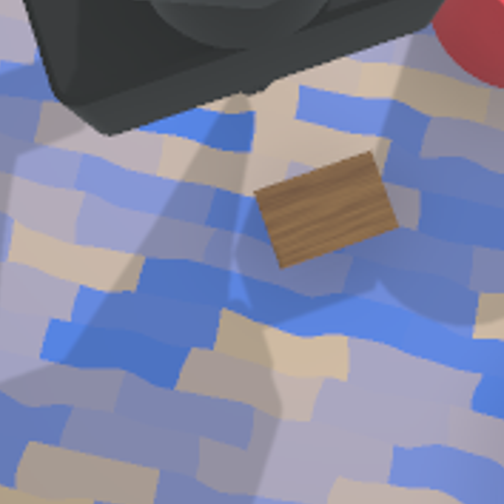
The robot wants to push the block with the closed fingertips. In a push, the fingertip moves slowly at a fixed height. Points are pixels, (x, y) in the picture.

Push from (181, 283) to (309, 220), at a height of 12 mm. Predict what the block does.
It slides along with almost no turn.
